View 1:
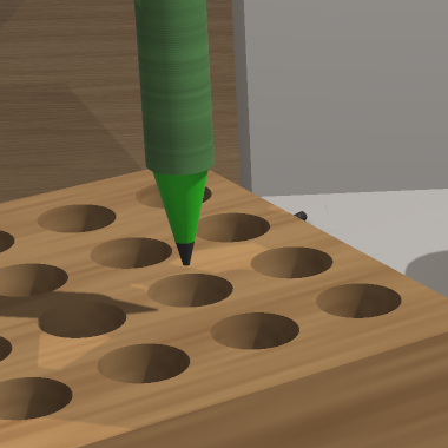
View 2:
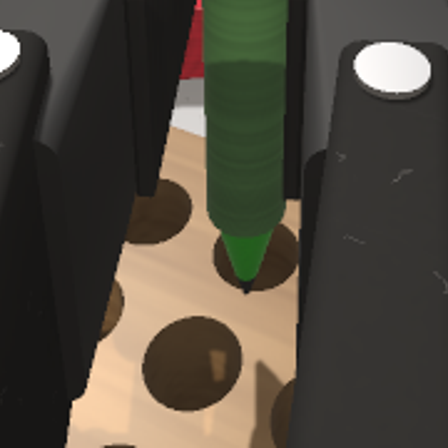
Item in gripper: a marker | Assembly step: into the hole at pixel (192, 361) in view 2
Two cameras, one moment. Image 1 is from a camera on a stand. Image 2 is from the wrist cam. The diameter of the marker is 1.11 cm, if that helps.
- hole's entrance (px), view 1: (190, 290)
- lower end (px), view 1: (186, 264)
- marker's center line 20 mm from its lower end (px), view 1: (179, 149)
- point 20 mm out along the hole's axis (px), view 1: (183, 179)
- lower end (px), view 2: (246, 291)
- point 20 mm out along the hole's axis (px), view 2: (189, 266)
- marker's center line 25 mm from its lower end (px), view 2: (246, 165)
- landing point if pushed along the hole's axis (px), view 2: (246, 329)
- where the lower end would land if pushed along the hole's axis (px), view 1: (189, 311)
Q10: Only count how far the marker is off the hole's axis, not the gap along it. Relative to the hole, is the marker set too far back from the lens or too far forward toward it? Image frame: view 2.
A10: Too far back from the lens, 4.3 mm.
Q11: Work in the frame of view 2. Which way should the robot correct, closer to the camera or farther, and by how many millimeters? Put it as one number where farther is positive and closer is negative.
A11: -4.3 mm
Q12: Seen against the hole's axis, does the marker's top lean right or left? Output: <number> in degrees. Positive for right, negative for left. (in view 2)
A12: 0
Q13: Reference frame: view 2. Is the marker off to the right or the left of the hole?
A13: It's off to the right.
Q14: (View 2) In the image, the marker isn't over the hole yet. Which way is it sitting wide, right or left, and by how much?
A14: Right, 8.0 mm
